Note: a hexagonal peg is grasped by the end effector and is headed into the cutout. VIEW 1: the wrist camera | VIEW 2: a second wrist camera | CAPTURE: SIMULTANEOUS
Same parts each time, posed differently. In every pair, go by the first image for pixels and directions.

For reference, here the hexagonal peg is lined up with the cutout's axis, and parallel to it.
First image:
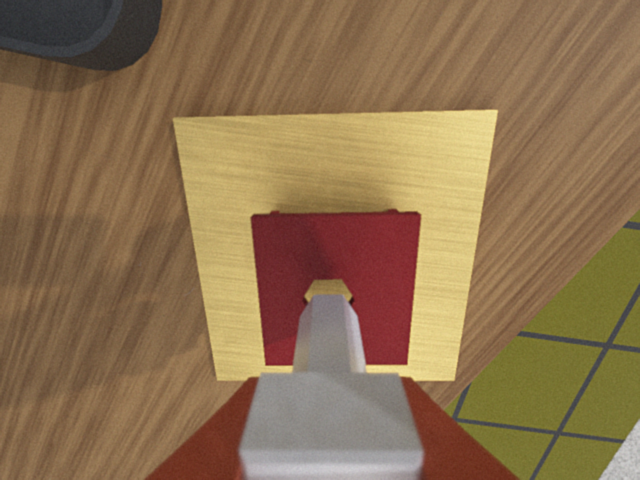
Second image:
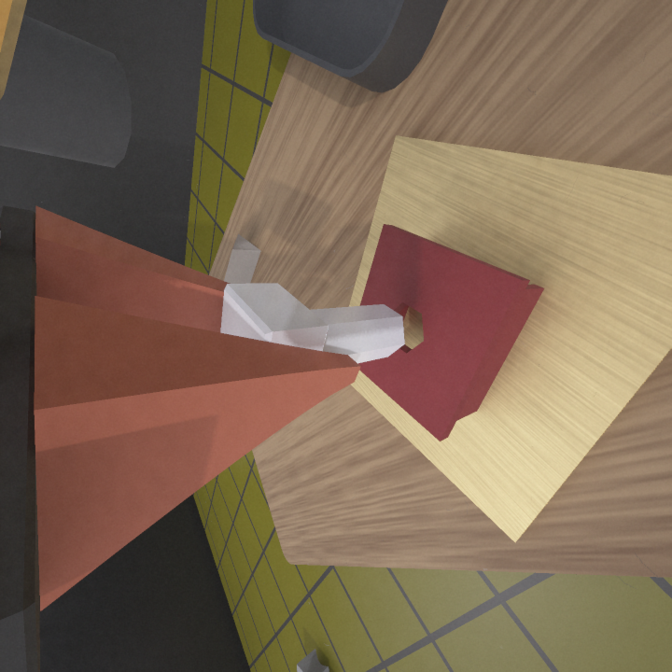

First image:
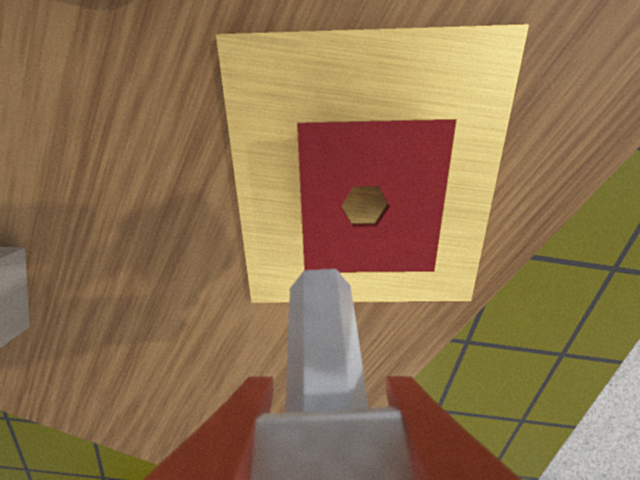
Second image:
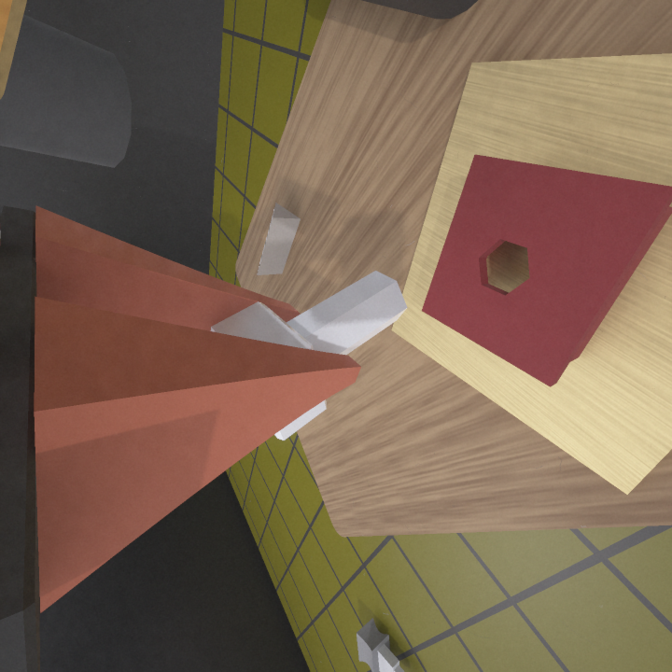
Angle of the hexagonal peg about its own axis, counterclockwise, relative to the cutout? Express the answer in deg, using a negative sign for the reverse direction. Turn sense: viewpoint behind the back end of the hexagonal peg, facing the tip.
0
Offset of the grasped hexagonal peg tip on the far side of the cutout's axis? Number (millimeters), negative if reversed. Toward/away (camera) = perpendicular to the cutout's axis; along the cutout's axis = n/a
+10.9
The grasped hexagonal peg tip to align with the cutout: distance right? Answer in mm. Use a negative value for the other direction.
+17.6

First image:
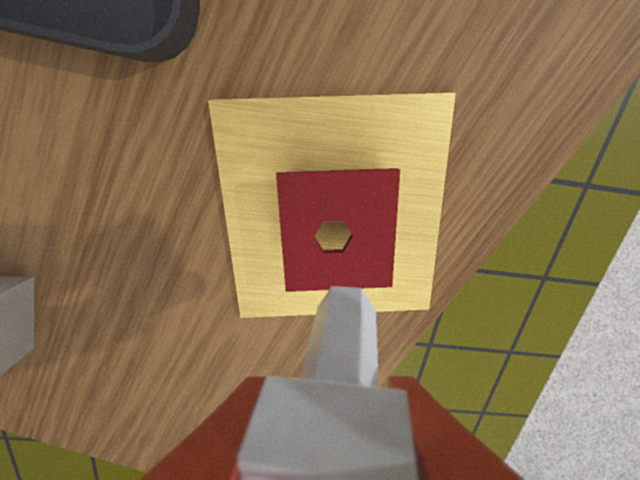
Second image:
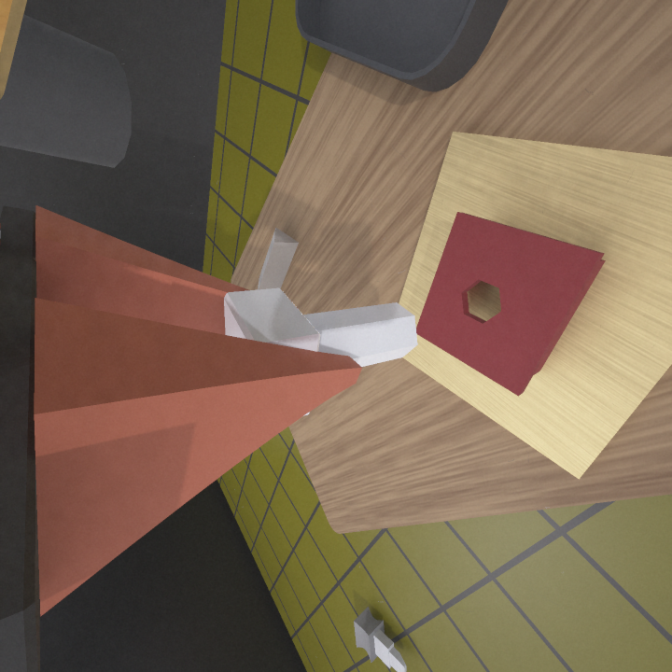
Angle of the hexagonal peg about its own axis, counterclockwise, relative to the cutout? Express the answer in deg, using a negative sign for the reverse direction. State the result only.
0
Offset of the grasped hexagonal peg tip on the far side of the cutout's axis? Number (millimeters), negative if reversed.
+4.1
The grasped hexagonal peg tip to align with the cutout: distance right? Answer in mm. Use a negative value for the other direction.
+0.9
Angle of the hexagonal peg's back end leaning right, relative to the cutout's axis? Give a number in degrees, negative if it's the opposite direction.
-11

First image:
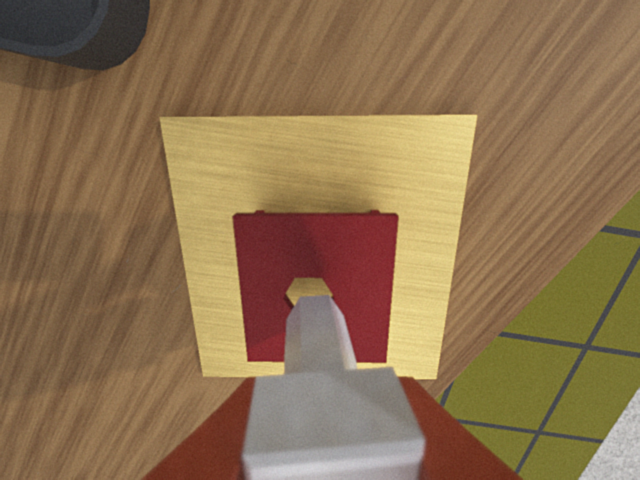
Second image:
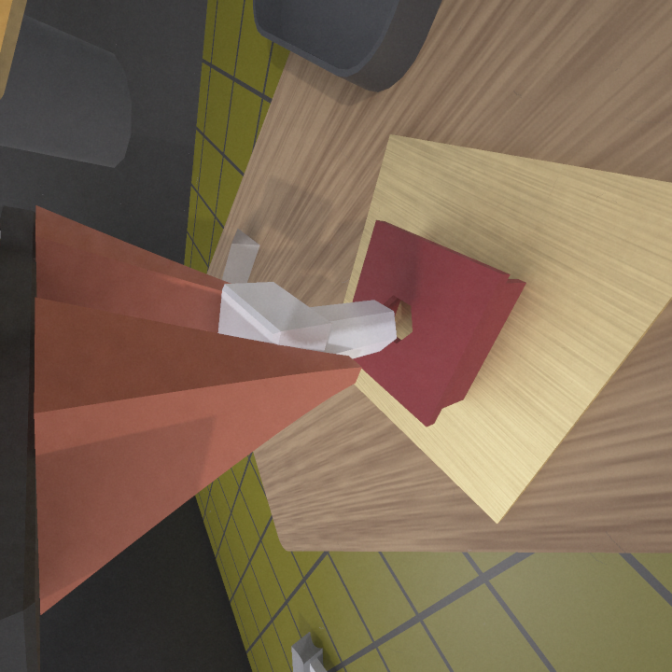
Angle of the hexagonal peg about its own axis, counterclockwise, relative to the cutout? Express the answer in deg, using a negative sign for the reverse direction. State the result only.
+1
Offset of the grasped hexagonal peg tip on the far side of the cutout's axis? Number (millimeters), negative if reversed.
-0.3
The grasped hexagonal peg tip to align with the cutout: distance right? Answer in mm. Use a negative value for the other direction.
-2.5
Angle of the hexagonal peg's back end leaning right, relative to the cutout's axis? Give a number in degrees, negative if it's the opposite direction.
+5

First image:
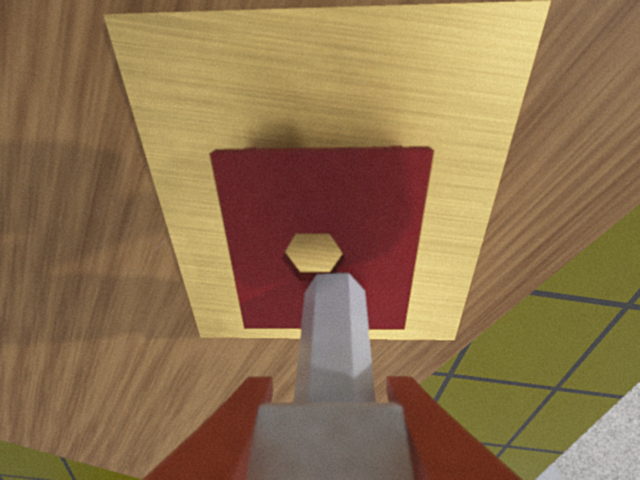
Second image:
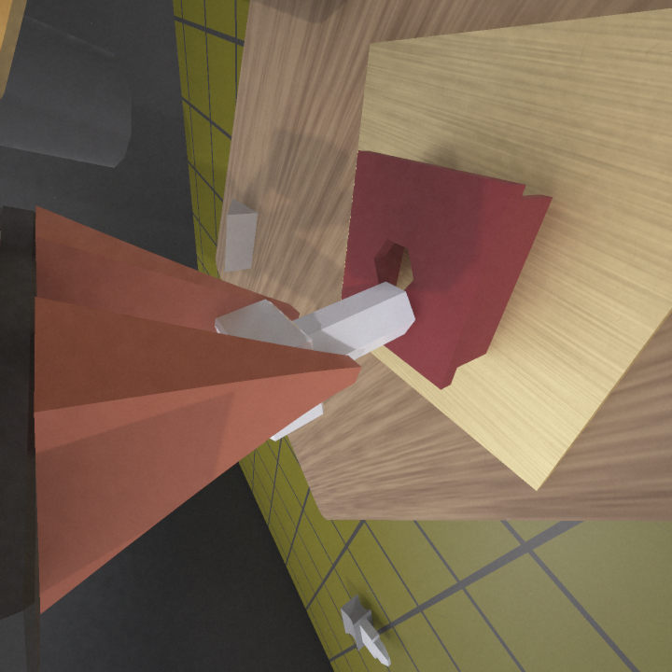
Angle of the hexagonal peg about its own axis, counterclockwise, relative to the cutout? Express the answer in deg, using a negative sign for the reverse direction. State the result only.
+4
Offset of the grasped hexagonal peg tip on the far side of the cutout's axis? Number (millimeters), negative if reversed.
+10.0
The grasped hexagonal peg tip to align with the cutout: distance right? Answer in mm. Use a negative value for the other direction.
-6.1
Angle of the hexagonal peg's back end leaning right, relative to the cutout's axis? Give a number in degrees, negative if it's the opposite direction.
0
